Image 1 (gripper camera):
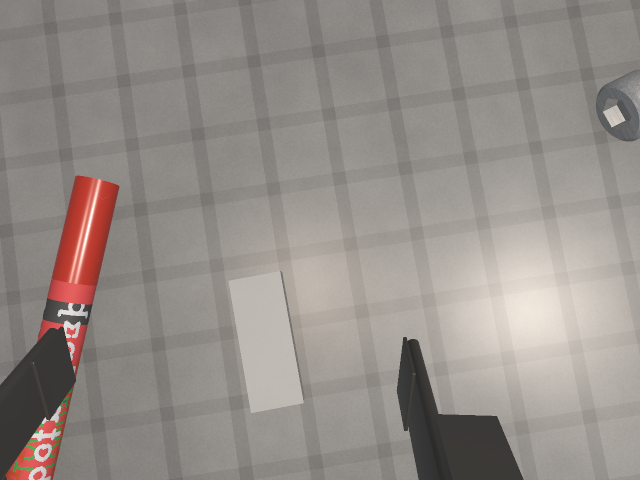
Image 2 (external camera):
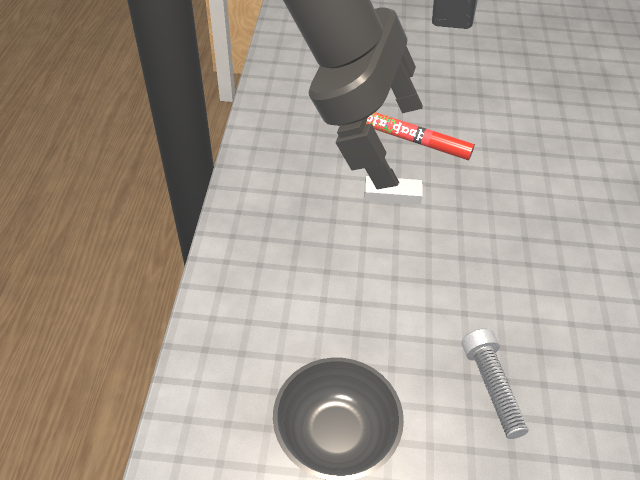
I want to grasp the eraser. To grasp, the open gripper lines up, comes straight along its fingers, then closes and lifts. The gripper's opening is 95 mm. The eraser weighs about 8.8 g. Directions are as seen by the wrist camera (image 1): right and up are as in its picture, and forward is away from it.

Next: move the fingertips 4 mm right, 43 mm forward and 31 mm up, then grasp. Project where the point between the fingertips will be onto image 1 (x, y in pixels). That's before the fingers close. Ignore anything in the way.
(264, 248)

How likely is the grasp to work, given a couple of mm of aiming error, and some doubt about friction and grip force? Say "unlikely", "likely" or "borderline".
unlikely

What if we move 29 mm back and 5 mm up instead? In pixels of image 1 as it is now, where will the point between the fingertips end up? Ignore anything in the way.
(213, 368)

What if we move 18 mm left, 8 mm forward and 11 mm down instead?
(179, 390)

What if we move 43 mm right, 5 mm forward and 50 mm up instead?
(383, 189)

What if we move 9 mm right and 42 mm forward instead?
(278, 332)

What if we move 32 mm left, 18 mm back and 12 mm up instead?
(95, 328)
